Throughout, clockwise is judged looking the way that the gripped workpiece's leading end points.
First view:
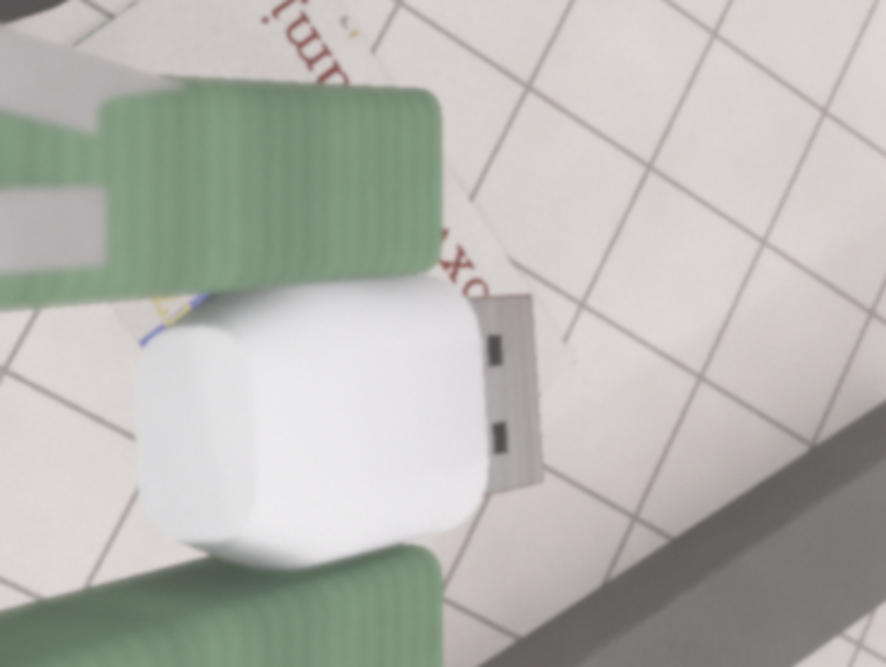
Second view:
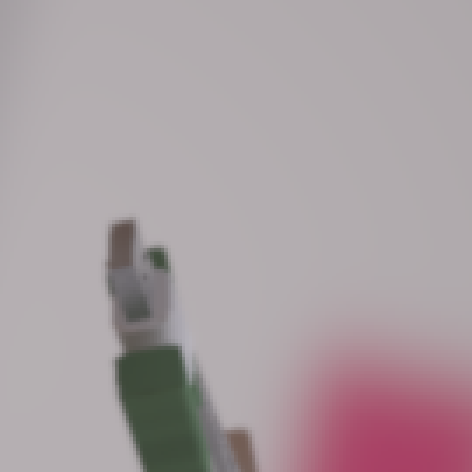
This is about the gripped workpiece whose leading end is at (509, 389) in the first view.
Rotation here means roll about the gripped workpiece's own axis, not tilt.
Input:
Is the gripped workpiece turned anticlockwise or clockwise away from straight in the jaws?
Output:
Anticlockwise
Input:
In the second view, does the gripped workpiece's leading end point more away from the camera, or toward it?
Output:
Toward
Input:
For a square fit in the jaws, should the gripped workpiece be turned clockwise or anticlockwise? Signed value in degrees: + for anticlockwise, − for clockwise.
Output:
-5
